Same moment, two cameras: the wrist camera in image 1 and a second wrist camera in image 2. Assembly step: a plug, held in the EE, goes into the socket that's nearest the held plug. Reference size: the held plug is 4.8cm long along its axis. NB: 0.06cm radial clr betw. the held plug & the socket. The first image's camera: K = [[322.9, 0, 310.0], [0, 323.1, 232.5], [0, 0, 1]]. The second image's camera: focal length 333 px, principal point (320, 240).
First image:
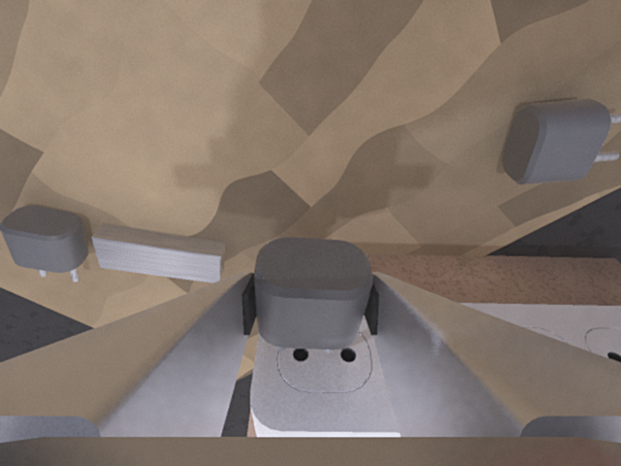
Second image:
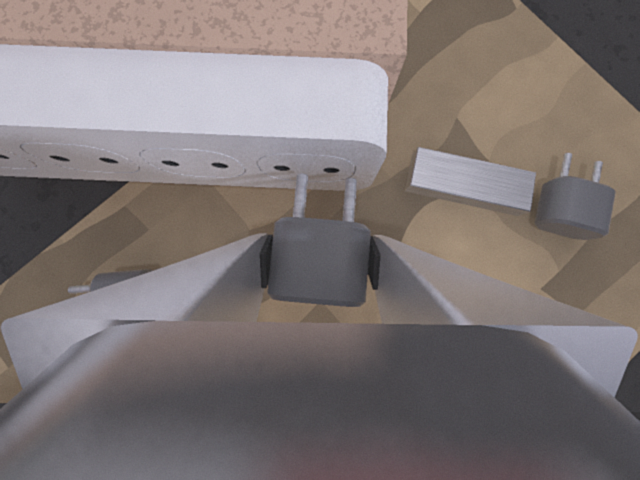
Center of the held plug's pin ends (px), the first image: (304, 347)
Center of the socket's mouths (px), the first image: (324, 354)
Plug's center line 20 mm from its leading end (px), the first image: (308, 317)
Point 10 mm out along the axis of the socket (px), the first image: (326, 340)
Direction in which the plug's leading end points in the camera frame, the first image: [-0.07, 0.77, 0.63]
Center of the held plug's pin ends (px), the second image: (327, 177)
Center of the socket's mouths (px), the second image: (306, 169)
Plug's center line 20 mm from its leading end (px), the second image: (322, 227)
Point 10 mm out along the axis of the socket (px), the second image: (305, 194)
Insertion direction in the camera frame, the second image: [0.05, -0.99, 0.13]
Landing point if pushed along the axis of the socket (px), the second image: (327, 171)
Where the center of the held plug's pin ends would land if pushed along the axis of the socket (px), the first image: (304, 350)
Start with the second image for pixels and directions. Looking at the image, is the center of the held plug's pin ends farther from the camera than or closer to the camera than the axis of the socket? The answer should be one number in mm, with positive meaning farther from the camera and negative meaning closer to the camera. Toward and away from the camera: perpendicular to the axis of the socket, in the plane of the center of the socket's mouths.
+1
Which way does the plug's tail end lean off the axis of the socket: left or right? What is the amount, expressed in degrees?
2° left
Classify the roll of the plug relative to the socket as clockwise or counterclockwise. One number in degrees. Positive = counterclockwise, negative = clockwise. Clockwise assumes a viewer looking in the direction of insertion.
0
